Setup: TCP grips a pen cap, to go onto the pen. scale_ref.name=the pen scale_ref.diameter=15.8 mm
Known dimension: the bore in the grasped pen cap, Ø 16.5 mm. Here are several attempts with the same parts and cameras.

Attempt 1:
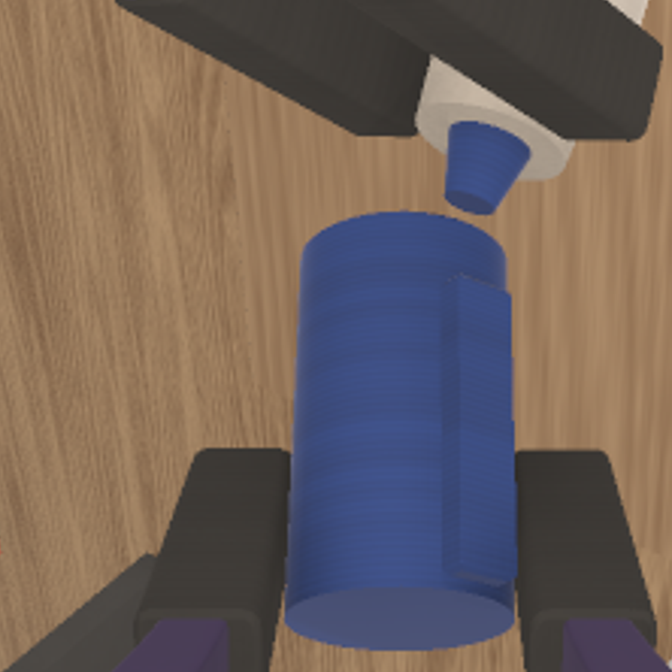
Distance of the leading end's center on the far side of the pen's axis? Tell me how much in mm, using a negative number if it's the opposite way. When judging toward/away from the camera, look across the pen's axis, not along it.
11

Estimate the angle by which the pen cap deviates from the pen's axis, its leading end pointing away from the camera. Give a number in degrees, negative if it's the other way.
11

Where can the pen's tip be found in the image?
x=469, y=203

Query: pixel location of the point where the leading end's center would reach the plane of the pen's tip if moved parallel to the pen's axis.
x=415, y=229

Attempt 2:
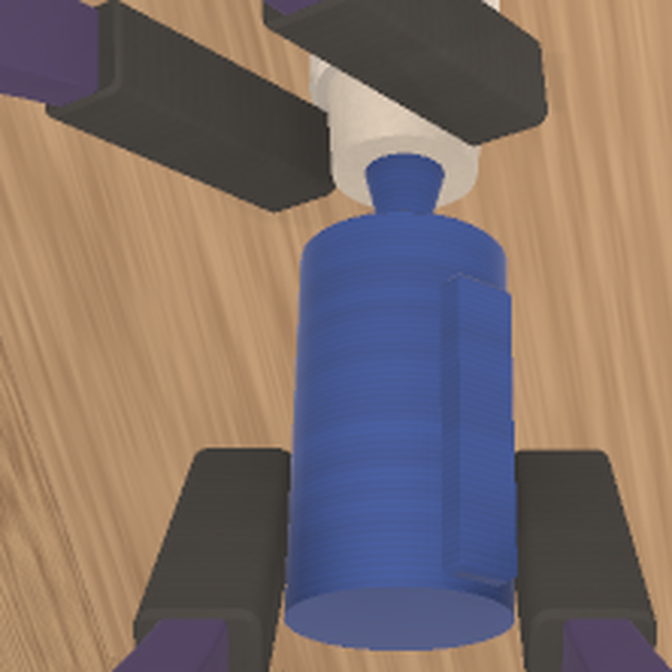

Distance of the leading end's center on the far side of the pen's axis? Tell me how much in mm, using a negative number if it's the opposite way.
0

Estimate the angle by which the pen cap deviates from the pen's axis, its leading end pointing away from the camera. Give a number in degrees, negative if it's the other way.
0

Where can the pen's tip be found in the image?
x=404, y=229

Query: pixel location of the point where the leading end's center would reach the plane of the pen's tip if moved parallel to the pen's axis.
x=404, y=229

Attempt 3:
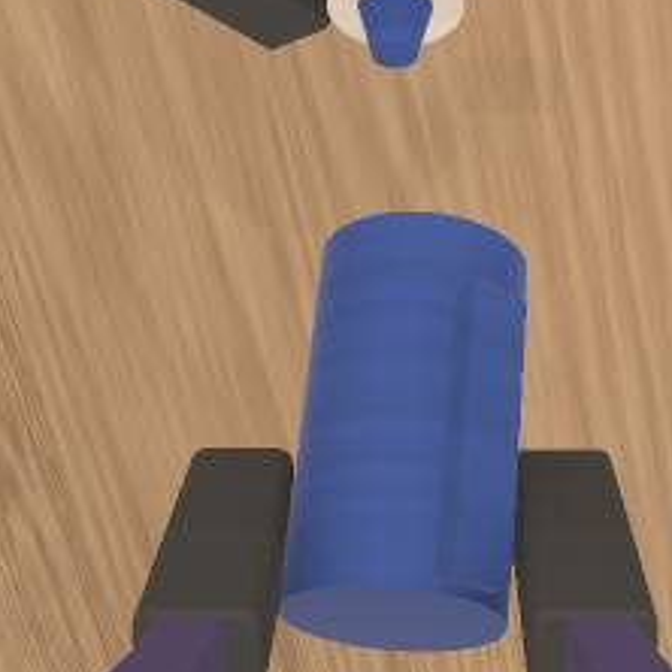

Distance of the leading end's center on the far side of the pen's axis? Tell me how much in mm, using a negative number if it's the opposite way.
0

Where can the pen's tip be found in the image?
x=394, y=55

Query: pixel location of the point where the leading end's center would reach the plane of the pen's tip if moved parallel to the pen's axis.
x=425, y=56

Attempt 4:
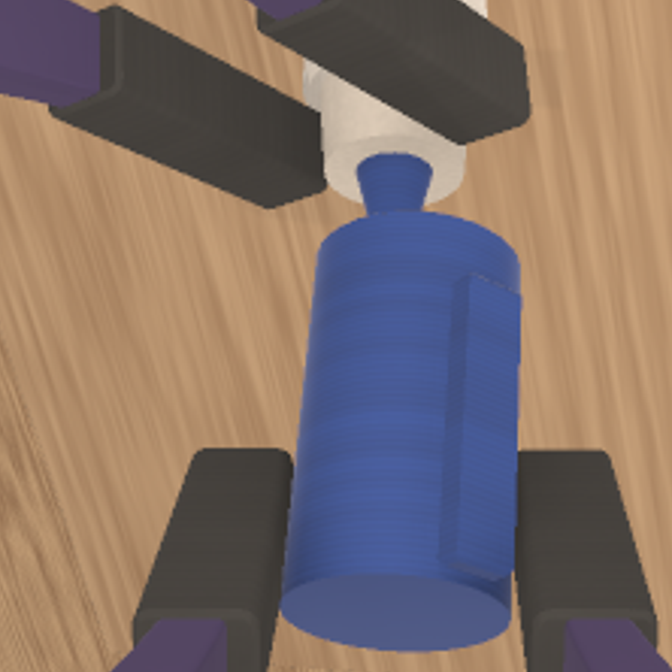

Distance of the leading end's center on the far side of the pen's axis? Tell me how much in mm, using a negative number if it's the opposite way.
-4

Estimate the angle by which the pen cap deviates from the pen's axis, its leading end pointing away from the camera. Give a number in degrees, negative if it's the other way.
3

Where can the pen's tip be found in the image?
x=393, y=225

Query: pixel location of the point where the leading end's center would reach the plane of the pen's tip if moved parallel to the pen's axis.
x=419, y=204

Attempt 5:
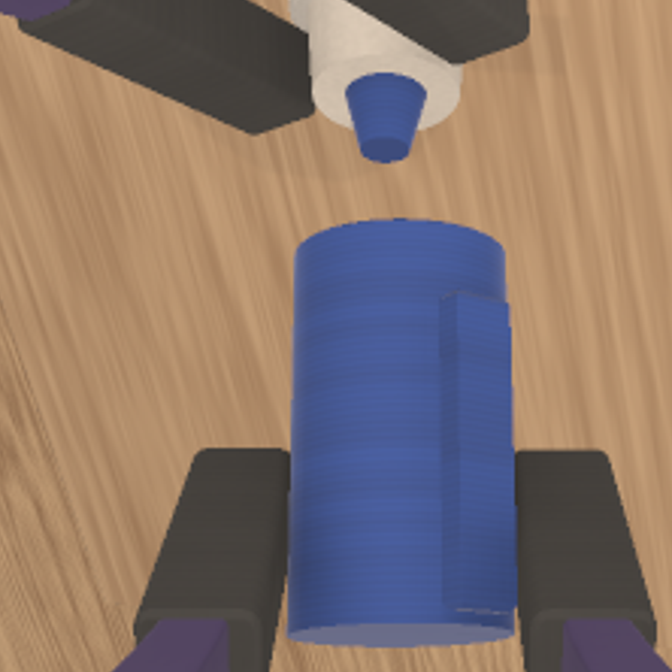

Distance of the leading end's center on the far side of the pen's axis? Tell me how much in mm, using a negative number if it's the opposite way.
2

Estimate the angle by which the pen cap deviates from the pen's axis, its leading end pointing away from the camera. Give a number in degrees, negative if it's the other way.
-8

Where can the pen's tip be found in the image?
x=384, y=150

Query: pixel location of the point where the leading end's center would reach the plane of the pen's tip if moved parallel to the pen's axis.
x=401, y=159

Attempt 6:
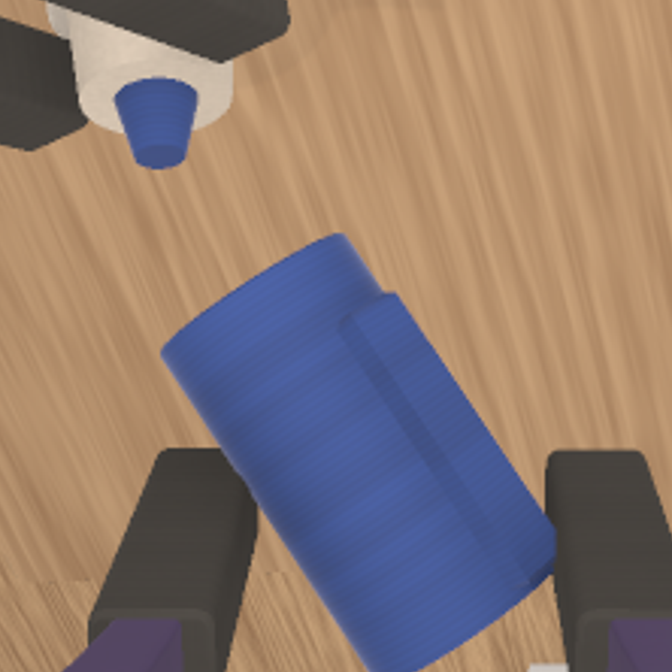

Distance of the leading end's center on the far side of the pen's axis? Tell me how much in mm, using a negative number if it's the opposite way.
-1

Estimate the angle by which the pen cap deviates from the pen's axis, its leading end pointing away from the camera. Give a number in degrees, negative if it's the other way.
-16

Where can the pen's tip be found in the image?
x=160, y=157

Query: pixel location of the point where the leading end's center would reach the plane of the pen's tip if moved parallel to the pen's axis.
x=239, y=147

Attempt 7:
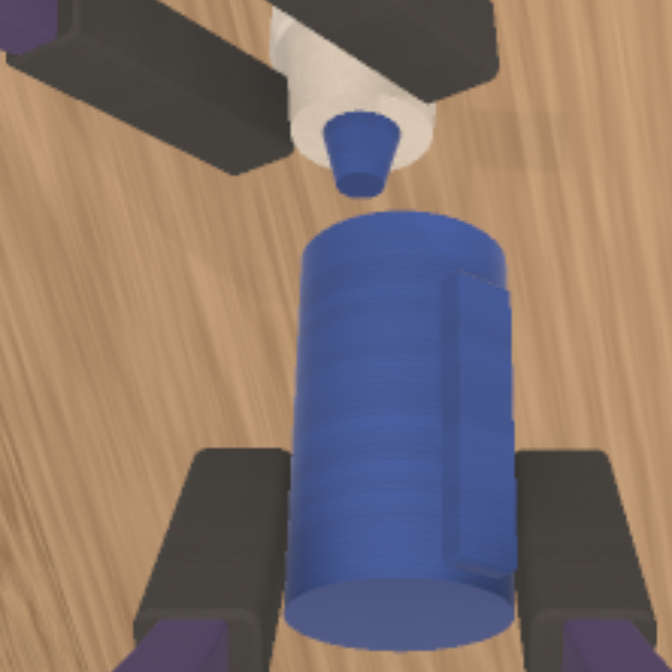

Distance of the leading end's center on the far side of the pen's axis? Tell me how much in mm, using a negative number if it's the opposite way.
0

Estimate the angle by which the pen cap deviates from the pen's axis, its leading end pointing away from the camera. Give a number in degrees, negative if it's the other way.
0

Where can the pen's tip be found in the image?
x=360, y=185

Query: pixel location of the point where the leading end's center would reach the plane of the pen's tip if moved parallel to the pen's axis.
x=404, y=188

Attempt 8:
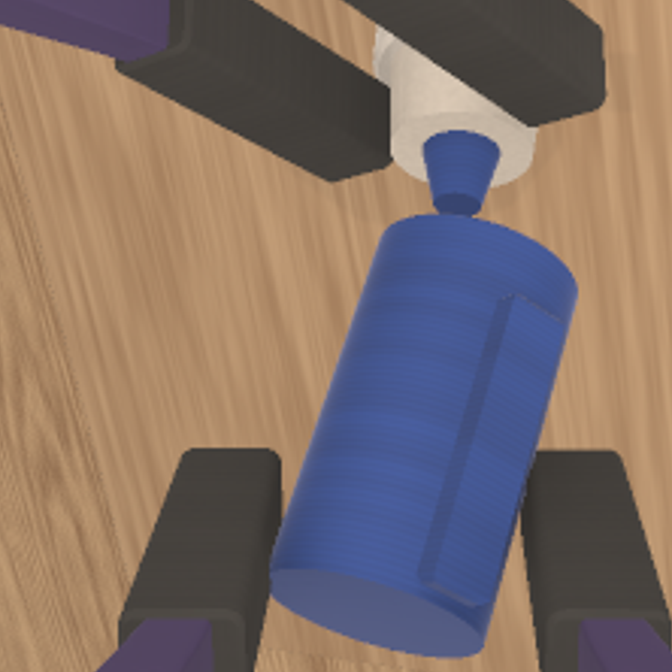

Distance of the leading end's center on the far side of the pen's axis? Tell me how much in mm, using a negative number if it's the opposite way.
-1

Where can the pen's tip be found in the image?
x=457, y=205

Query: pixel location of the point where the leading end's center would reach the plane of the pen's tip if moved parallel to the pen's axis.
x=482, y=203
